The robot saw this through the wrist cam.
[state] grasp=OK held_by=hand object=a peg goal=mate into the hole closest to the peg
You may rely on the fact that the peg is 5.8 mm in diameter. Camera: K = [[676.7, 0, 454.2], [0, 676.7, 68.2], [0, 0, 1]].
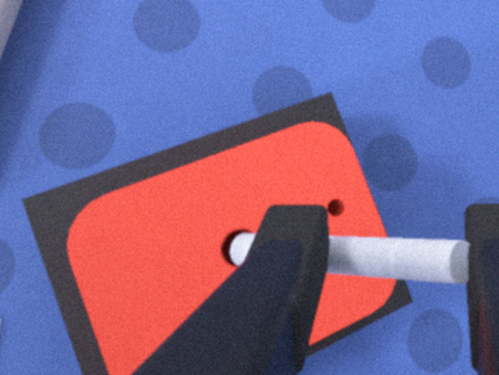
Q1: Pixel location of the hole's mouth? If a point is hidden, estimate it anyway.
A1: [241, 248]

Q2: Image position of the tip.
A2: [244, 249]

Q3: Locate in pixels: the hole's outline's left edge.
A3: [222, 248]

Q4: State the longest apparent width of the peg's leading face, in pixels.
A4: 34 px

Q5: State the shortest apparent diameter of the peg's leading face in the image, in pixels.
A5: 27 px

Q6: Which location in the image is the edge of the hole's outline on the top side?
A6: [243, 229]

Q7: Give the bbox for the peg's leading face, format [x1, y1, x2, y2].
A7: [230, 233, 257, 266]

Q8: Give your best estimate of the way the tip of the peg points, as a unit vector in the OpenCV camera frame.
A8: [-0.80, 0.12, 0.59]

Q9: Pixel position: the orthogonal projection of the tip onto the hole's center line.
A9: [250, 248]

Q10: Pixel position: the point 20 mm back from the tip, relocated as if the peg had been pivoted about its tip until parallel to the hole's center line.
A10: [257, 250]

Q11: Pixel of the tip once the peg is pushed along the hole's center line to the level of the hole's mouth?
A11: [236, 249]

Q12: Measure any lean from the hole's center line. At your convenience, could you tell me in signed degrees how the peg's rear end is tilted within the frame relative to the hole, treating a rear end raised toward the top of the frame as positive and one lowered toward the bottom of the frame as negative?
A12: -2°

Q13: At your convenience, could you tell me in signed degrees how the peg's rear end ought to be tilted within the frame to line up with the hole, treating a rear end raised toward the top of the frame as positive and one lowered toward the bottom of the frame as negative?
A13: +2°

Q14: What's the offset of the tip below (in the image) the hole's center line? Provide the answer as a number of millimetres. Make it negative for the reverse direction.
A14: 0.2
